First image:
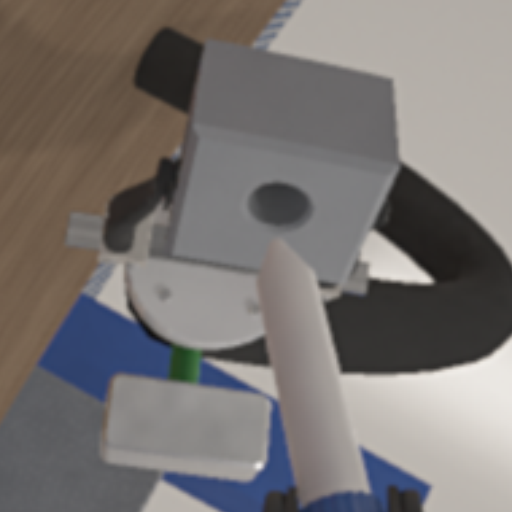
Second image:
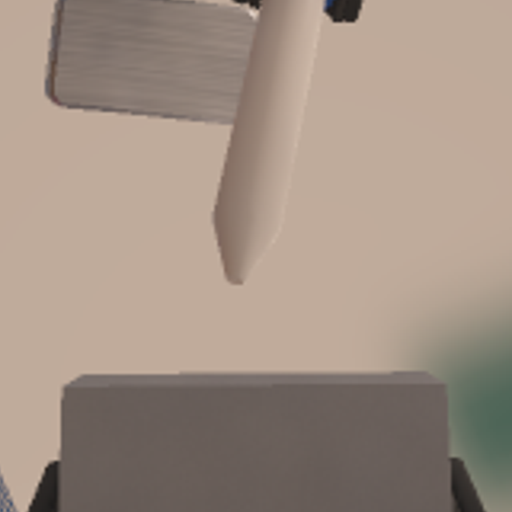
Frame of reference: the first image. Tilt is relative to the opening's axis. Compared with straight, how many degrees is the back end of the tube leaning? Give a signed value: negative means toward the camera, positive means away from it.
-2°
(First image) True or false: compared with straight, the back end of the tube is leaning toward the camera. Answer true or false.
true
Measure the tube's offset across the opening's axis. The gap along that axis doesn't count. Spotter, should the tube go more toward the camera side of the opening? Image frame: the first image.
No
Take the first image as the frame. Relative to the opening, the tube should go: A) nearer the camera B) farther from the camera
B
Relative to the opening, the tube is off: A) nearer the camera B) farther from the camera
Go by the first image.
A
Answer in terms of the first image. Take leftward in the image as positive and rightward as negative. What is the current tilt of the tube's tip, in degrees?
11°
